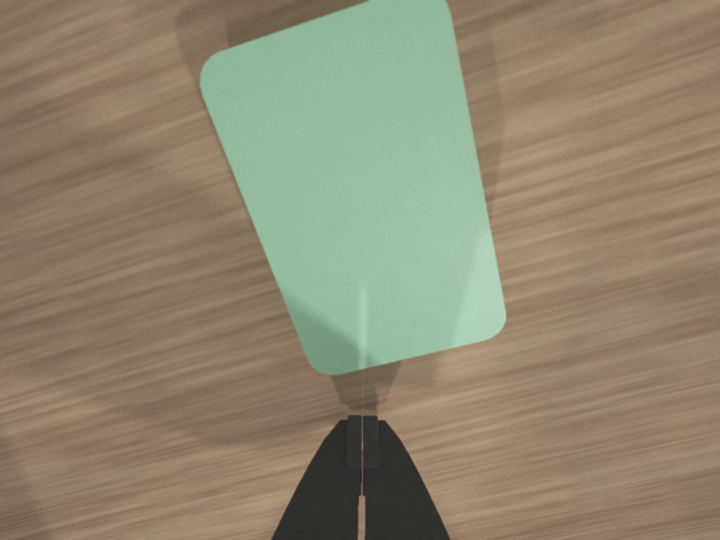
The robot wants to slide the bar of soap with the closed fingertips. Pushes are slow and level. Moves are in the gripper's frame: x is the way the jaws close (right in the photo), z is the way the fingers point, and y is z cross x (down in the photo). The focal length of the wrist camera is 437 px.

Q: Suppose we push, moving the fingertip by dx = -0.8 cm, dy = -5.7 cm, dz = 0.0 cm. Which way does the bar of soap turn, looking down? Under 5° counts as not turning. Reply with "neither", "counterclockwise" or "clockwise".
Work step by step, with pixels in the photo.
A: The push goes from (362, 428) to (336, 273).
In the photo, it goes mostly up.
The center of mass is at (368, 201). Projected to the push's height, it's at (368, 195).
The push's line passes left of the center of mass.
Pushing up, left of the center of mass, turns it clockwise.
Answer: clockwise

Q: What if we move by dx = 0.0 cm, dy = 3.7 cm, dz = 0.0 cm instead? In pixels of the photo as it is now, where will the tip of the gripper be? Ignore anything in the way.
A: (361, 507)
